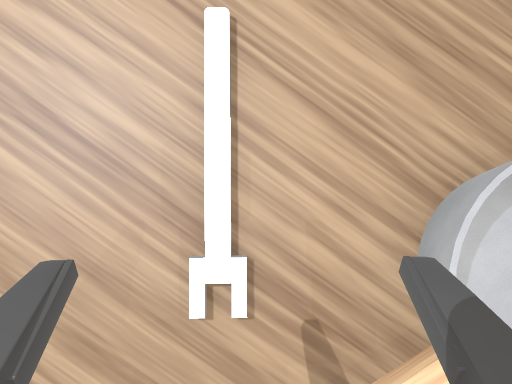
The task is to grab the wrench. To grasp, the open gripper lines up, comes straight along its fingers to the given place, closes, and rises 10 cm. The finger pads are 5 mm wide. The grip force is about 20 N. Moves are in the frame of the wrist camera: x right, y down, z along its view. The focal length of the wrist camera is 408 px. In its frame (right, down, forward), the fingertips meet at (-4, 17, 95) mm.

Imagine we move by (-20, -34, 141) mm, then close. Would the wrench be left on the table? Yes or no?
Yes
